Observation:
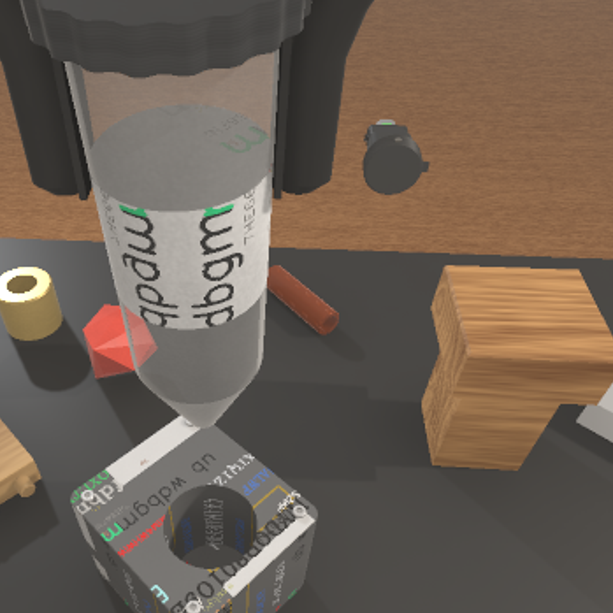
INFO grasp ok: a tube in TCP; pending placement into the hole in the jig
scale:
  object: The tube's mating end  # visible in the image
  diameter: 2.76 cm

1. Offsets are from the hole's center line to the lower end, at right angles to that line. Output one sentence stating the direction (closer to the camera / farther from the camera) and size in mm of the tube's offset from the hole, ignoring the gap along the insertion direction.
The tube is 2.1 mm closer to the camera.
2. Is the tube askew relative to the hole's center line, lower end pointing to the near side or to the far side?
Far side
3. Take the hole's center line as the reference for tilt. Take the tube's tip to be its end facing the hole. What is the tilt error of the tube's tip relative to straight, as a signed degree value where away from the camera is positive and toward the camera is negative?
+6°
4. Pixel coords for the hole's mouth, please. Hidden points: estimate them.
[210, 524]
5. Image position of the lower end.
[203, 416]
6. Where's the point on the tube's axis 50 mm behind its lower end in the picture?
[189, 258]
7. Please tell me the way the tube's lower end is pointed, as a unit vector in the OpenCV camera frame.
[0.03, 0.57, 0.82]
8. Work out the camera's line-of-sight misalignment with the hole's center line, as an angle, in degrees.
30 degrees
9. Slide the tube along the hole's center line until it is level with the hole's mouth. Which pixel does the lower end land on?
[210, 530]
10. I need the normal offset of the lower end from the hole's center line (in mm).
2.1 mm
